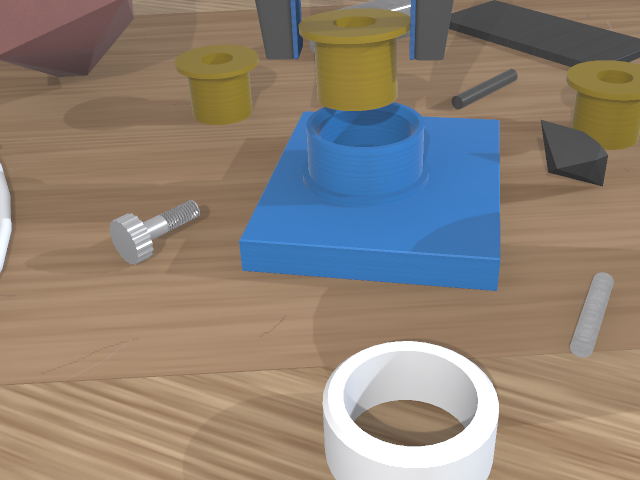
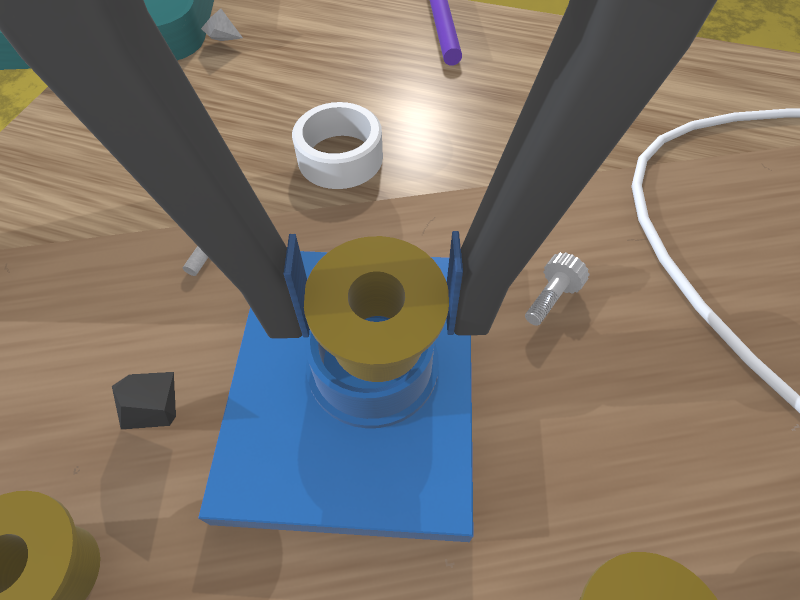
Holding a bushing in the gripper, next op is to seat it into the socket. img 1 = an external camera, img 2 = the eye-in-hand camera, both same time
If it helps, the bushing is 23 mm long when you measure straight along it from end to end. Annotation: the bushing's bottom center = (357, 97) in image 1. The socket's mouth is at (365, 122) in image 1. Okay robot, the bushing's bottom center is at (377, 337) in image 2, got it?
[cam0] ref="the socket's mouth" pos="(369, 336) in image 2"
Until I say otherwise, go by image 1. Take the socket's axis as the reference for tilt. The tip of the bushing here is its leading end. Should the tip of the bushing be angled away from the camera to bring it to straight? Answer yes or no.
yes
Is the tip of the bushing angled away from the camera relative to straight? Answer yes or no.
no
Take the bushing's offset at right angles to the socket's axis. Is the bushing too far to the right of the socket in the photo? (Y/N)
N
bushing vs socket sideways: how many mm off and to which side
2.3 mm, left
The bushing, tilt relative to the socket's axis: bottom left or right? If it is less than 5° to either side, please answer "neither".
neither
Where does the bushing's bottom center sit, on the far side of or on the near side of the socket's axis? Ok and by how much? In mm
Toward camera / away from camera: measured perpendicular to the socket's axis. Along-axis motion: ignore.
far side, 4.1 mm
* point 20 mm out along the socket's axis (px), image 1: (364, 60)
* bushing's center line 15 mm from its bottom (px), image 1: (355, 48)
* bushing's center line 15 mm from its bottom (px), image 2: (377, 312)
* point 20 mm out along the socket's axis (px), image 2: (365, 298)
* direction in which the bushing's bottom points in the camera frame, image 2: [-0.02, 0.48, 0.88]
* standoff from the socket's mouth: 6.7 mm
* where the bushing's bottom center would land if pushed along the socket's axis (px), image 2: (378, 349)
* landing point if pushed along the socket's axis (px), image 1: (357, 117)
